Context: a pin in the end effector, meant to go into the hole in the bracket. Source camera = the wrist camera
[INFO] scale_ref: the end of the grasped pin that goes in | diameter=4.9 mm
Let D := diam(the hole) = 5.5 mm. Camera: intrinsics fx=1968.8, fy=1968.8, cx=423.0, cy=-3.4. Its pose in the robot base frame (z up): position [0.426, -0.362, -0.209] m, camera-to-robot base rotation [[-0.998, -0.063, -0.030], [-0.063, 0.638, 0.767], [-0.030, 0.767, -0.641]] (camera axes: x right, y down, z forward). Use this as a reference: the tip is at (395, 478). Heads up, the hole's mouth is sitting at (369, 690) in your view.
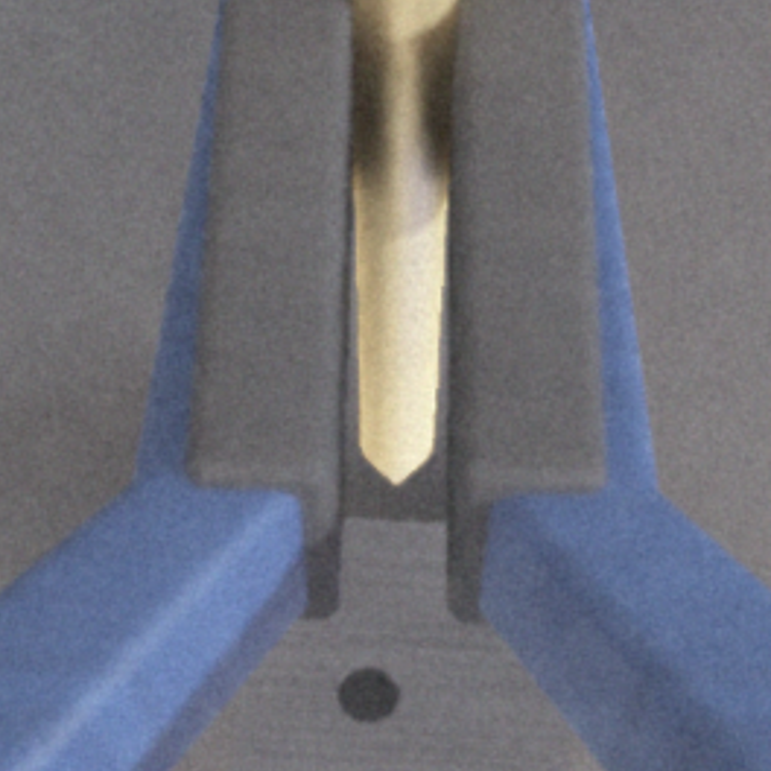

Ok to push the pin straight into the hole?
Not yet. Tilt the pin's back end 2° to the right and 5° further from the camera, pivoting on its tip. Then guide it straight in.
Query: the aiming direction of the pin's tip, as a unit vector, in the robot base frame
[-0.04, 1.00, -0.08]
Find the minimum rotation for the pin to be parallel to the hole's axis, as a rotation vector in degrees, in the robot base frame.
[5, 0, -2]
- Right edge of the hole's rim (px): (401, 694)
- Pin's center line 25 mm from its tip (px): (398, 322)
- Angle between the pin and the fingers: 89°
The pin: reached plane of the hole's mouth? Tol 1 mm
No
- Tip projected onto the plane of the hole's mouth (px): (371, 687)
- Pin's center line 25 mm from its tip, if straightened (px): (417, 292)
